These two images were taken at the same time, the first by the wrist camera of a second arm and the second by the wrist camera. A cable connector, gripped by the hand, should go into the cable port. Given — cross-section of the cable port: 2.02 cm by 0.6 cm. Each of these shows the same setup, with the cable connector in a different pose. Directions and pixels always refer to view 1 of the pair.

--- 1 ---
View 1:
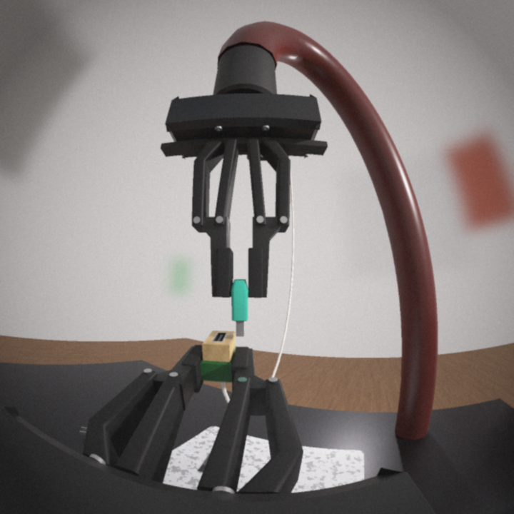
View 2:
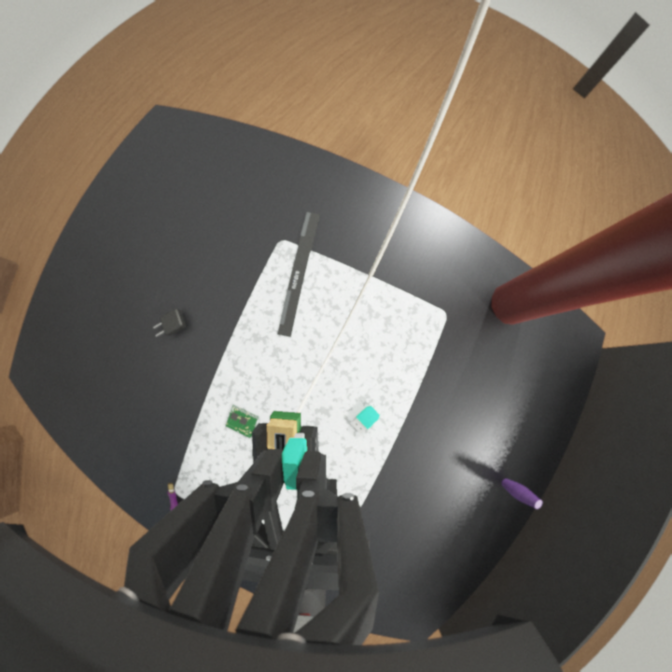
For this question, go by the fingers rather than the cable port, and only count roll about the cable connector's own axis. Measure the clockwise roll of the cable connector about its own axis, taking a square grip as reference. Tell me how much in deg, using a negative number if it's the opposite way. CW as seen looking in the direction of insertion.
-2

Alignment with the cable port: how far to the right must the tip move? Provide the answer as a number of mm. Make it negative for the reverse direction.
-13.7

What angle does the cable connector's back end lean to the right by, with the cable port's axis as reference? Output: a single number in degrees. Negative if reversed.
0

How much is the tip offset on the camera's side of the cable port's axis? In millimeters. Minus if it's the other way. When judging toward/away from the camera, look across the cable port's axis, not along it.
-1.4
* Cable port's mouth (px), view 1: [220, 336]

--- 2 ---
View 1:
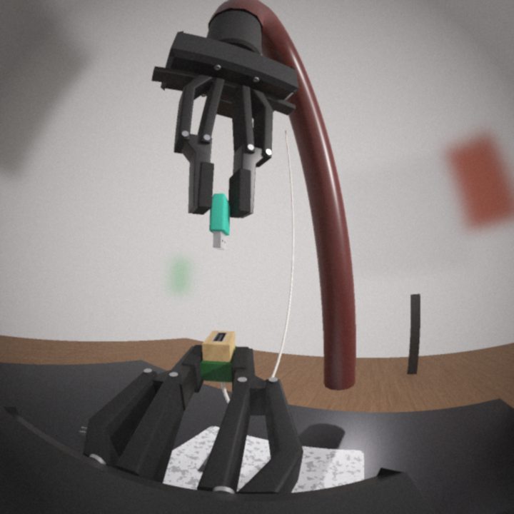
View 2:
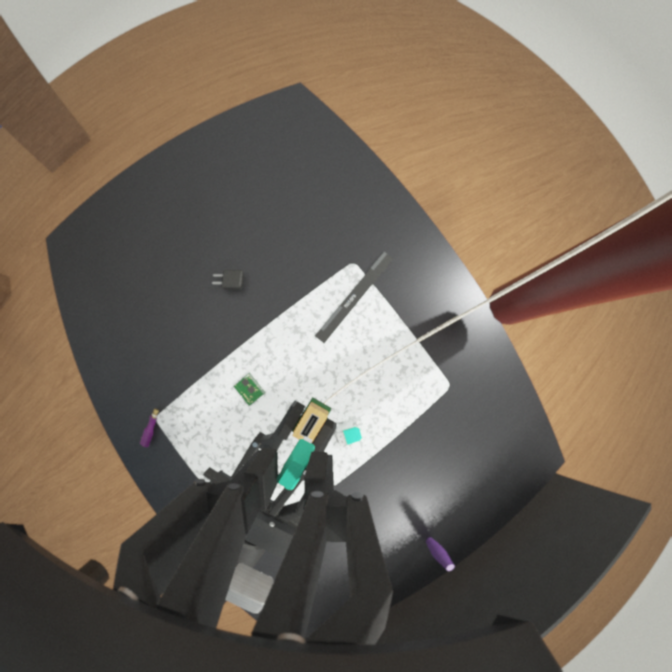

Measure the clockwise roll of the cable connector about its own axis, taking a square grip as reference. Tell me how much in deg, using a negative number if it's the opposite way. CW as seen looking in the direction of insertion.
29

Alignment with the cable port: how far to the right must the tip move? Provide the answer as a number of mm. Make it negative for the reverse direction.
-0.2

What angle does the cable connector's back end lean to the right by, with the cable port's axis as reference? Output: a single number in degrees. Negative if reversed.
0

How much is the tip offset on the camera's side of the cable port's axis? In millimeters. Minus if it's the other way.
-2.6
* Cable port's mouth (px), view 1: [220, 336]

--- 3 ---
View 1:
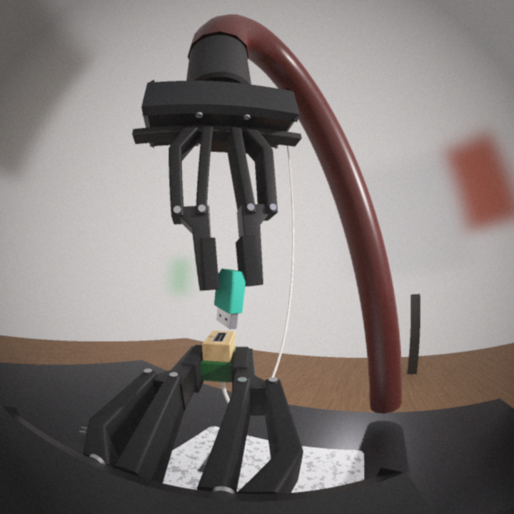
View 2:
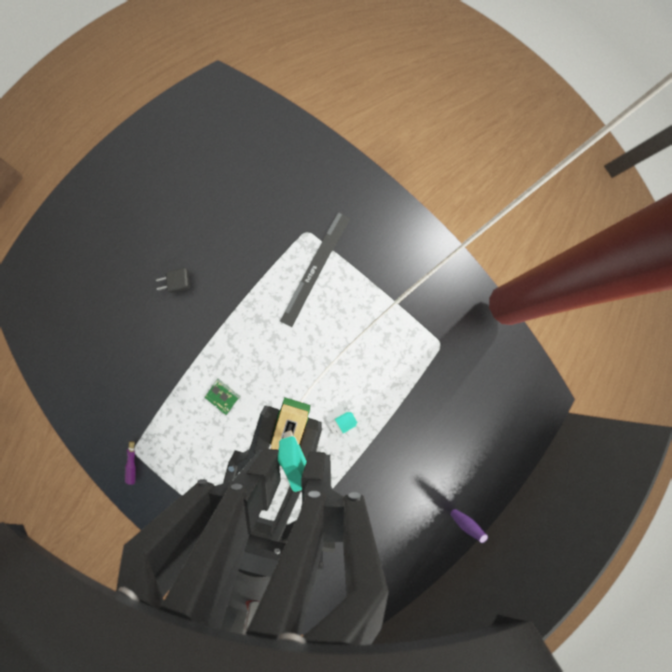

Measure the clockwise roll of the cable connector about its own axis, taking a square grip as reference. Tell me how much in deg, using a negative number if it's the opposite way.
-19

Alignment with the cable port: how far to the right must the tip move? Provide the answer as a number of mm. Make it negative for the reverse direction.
-4.1

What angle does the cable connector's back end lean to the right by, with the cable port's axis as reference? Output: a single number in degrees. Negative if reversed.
6

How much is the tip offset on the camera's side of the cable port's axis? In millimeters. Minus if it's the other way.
2.0
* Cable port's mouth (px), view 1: [220, 336]

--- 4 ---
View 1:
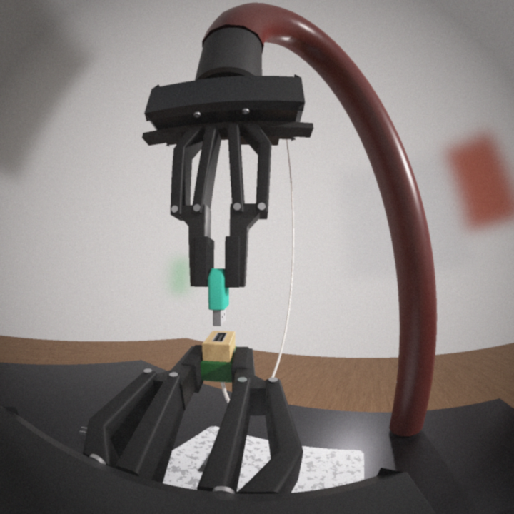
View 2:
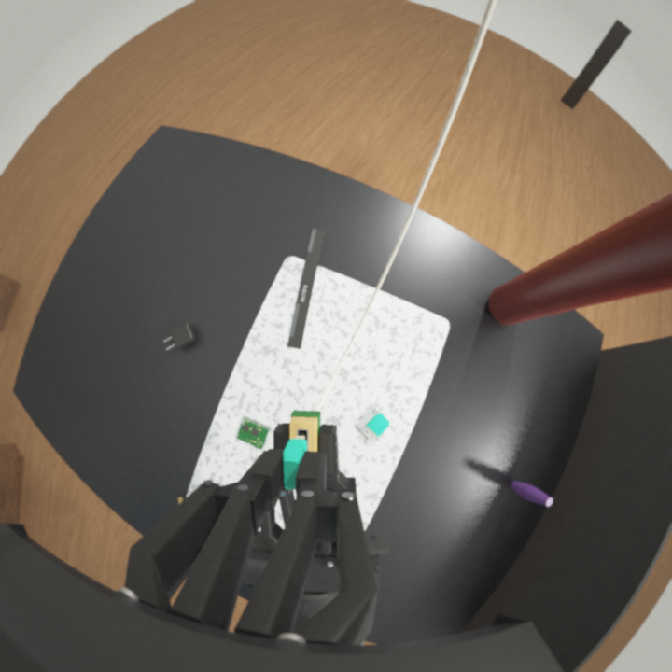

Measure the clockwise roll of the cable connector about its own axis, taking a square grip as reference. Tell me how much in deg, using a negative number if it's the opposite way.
0

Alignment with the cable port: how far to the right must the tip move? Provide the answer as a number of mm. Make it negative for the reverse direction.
0.0

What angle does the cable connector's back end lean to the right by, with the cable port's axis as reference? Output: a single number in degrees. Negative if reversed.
0

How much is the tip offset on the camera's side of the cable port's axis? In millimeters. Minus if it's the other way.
0.0
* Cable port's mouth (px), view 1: [220, 336]
